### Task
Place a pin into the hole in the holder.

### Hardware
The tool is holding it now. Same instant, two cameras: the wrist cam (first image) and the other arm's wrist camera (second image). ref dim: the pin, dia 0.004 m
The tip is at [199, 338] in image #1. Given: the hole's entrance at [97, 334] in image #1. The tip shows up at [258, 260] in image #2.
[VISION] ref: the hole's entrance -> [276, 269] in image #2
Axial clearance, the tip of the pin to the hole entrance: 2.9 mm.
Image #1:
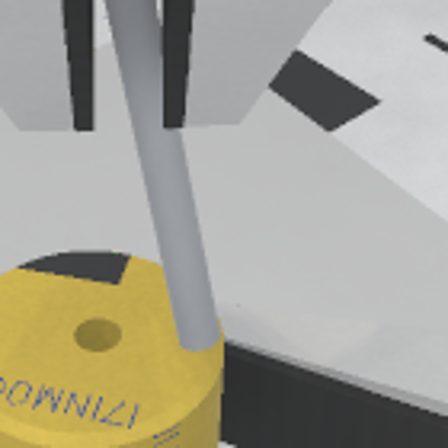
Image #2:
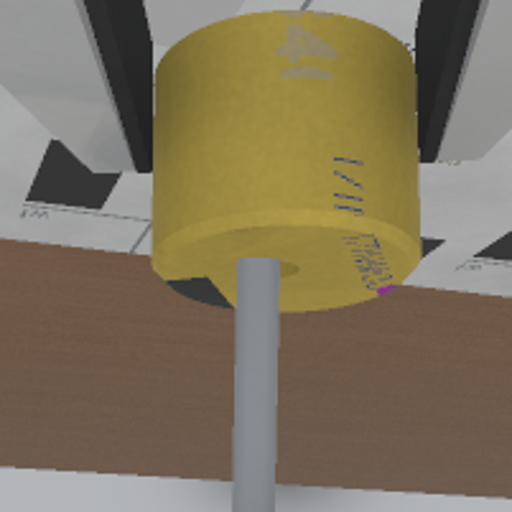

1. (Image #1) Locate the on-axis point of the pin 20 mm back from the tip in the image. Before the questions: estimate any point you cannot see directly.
[161, 154]
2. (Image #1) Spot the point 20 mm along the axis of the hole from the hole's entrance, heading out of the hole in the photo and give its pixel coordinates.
[92, 171]
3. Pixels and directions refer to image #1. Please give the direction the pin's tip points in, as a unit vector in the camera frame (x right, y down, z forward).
[0.25, 0.70, 0.67]
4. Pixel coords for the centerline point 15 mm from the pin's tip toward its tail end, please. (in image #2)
[255, 421]
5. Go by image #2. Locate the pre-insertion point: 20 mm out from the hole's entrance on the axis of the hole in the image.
[277, 462]
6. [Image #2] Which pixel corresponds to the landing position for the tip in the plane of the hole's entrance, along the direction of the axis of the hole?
[258, 231]
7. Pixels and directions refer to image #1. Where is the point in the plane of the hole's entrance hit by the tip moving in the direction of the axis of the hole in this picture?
[198, 359]
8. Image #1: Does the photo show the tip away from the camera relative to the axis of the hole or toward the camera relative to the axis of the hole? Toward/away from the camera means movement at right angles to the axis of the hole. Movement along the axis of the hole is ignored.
toward
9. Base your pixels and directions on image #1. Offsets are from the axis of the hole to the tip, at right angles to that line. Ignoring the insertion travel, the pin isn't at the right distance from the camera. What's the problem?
It's too close to the camera.
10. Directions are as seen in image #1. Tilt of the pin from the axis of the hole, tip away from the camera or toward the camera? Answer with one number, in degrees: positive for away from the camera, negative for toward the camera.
-8
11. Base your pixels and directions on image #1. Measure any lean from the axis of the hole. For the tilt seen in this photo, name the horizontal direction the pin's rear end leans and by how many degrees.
Left, 11°
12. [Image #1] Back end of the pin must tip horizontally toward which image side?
Right
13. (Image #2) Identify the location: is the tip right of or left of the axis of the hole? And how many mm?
2 mm left
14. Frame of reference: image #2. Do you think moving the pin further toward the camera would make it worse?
Yes
